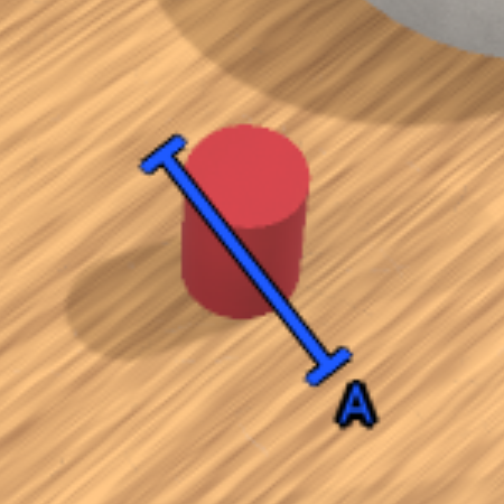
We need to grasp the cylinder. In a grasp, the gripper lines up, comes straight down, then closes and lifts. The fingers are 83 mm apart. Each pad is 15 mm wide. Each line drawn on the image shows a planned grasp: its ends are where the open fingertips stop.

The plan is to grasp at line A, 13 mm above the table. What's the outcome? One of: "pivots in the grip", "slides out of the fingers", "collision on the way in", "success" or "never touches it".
success
